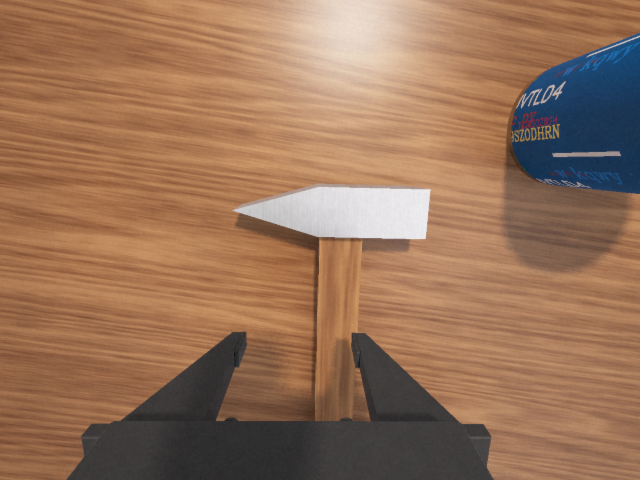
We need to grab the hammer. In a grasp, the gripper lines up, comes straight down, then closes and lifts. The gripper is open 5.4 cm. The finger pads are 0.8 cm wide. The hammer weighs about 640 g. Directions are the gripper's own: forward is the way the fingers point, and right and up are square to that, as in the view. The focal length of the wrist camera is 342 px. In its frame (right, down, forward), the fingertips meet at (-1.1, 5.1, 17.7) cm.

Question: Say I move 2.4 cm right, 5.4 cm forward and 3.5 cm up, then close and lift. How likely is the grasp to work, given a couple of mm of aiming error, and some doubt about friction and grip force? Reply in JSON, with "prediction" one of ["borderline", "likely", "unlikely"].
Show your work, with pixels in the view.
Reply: Open fingertips: (298, 246) and (381, 247)
Their height above the table: 1.0 cm
Way in: clear.
The fingers overlap it by 1.2 cm from their tips.
Width at the pads: 2.5 cm
Once gripped, the pads press on it head-on.
Weight: about 640 g
Center of mass: (346, 224), 1.6 cm horizontally from the middle of where it's gripped
The pads can hold that.
Answer: {"prediction": "likely"}
